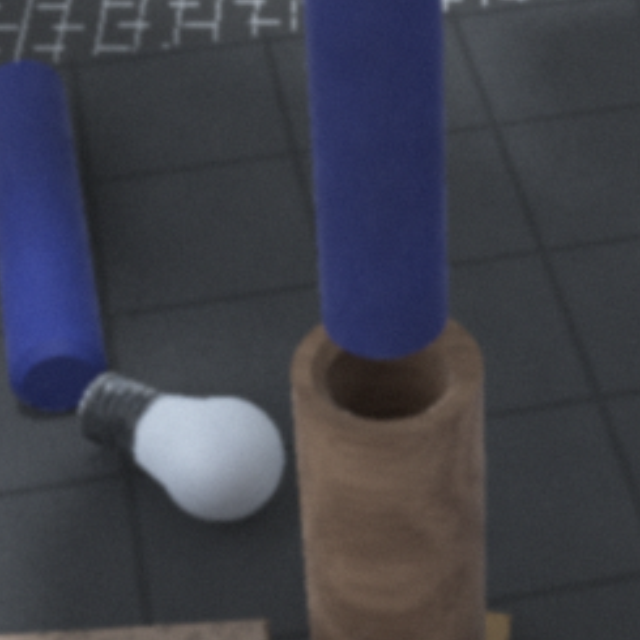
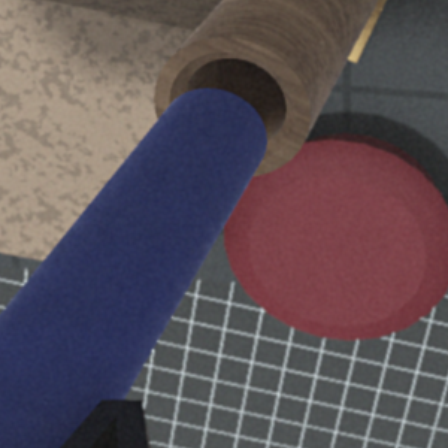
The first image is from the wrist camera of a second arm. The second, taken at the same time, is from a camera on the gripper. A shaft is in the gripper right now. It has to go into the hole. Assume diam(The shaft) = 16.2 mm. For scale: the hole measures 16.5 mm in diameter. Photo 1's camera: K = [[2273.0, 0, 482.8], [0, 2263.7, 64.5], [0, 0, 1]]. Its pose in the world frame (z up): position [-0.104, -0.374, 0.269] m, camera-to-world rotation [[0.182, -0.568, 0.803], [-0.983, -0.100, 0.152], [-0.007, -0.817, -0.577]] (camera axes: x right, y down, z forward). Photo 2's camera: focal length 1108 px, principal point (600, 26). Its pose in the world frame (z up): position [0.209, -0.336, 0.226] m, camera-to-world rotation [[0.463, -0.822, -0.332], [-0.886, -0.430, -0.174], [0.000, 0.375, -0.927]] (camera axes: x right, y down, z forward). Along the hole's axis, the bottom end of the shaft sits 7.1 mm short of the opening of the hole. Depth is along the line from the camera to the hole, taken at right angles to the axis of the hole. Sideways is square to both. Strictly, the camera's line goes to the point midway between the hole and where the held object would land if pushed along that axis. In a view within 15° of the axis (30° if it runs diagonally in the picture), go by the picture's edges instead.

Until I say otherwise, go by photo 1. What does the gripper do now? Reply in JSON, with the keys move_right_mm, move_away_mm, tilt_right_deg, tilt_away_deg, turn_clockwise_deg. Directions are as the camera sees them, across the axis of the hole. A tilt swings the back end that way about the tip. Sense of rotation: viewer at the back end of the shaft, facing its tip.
{"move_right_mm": 0.0, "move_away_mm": 0.1, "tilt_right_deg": 0, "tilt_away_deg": 0, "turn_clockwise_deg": 0}
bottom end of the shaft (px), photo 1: (385, 327)
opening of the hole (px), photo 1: (387, 367)
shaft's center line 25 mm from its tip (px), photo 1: (379, 175)
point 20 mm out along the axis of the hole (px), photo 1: (382, 250)
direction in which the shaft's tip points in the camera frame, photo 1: [0.00, 0.82, 0.58]
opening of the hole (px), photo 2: (232, 109)
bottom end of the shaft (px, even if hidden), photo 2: (218, 129)
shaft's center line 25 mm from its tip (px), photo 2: (159, 215)
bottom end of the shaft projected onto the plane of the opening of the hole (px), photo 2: (232, 109)
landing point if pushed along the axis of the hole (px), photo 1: (387, 367)
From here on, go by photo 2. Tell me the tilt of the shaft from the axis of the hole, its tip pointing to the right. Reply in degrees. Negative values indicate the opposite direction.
0
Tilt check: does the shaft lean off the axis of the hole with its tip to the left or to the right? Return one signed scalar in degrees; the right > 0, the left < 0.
0
